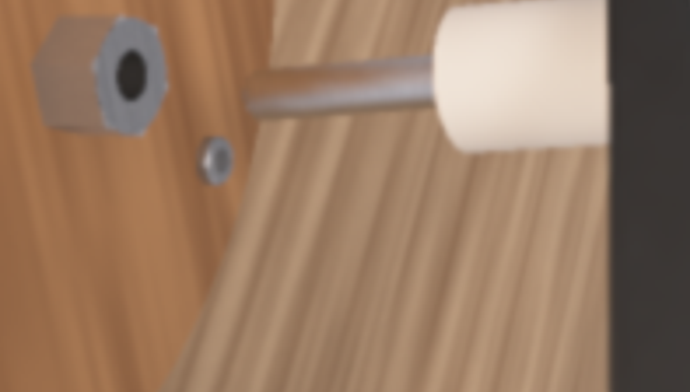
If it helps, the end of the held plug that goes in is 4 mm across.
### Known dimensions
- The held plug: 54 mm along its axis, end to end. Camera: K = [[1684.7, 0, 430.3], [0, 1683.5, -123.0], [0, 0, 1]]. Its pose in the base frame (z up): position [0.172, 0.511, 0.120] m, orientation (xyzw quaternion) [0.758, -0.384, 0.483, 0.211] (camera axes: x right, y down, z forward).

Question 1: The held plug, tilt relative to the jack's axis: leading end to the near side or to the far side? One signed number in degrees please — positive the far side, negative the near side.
-2

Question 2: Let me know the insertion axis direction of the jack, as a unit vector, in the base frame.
[0.00, 0.00, -1.00]

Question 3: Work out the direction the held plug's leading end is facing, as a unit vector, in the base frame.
[-0.08, -0.02, -1.00]

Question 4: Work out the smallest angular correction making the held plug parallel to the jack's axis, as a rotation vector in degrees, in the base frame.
[1, -4, 0]

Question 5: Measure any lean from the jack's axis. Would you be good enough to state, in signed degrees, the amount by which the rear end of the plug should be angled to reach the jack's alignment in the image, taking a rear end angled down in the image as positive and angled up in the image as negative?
+4°

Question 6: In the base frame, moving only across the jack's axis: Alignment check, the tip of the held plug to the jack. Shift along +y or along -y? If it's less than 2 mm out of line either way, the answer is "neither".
neither
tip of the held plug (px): x=252, y=95
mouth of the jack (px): x=131, y=75
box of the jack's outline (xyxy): [115, 49, 146, 102]
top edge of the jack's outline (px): x=132, y=49
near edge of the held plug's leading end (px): x=243, y=95
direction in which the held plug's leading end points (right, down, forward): [-0.90, 0.12, 0.41]
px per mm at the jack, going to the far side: 7.5
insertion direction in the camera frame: [-0.89, 0.05, 0.44]

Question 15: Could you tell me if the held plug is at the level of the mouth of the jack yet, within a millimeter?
no
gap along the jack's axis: 11.6 mm
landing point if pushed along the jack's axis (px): x=131, y=94
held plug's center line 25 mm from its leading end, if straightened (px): x=551, y=98
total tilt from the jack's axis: 5°
